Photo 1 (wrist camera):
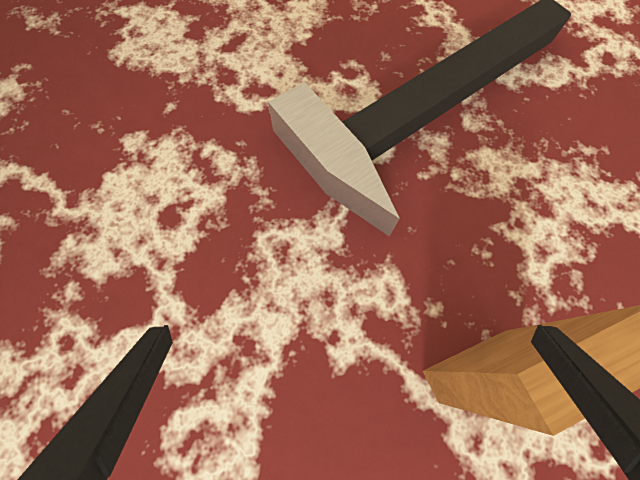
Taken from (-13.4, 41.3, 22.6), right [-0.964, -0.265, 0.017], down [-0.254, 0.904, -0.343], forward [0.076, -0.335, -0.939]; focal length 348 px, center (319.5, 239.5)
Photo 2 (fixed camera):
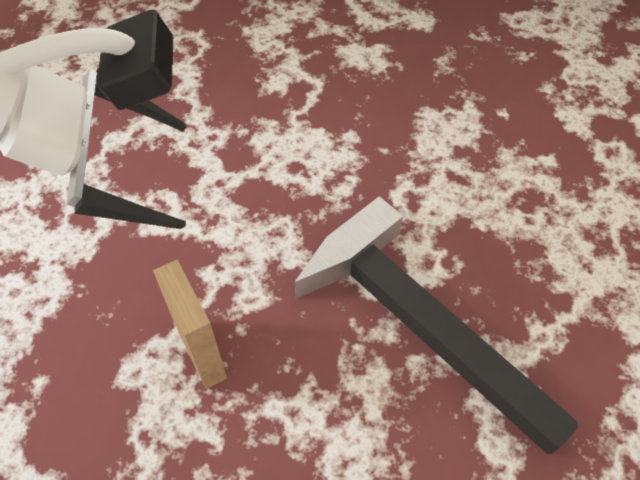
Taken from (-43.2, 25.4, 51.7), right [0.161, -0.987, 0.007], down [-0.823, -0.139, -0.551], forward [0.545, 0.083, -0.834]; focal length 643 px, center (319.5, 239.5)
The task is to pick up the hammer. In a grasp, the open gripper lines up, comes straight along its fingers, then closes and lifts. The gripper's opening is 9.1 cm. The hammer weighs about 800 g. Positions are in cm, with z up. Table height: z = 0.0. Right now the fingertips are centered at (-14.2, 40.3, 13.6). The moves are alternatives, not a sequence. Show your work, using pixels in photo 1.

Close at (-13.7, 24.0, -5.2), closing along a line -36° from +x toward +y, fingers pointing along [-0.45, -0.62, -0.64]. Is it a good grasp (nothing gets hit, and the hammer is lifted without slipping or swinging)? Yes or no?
Open fingertips: (336, 140) and (402, 209)
Their height above the table: -5.2 cm
Way in: a finger hits the table at (274, 143).
Answer: No

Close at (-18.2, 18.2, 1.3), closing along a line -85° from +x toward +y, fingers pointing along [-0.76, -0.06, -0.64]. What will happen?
Open fingertips: (448, 129) and (455, 40)
Their height above the table: 1.3 cm
Way in: clear.
The fingers overlap it by 2.0 cm from their tips.
They meet a corner or a slope.
That's too steep for friction to hold.
Answer: It slips out of the fingers as they lift.
